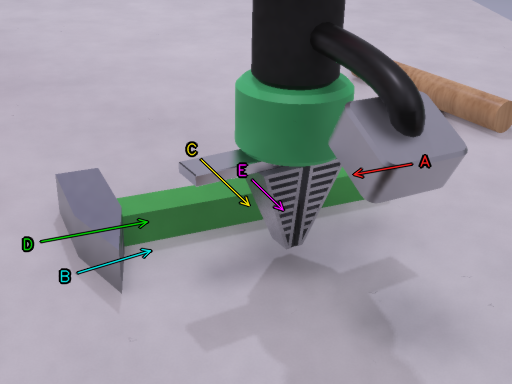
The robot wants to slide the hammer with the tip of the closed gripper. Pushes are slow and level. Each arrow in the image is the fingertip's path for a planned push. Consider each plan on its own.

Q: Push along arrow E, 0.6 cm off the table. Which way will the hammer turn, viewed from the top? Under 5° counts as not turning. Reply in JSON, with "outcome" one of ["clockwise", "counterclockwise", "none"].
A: {"outcome": "clockwise"}

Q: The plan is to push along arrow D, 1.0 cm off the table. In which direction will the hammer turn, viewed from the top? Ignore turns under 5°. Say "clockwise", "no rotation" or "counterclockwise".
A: counterclockwise

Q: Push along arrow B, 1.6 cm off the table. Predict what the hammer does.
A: It slides, and turns counterclockwise by about 25° (seen from above).
